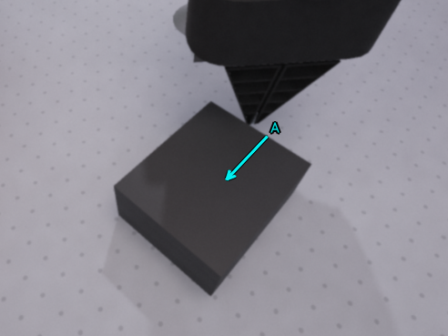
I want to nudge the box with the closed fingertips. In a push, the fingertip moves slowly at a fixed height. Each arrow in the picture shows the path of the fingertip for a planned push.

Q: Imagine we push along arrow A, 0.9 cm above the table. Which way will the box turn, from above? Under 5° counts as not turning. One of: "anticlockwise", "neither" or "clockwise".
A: neither
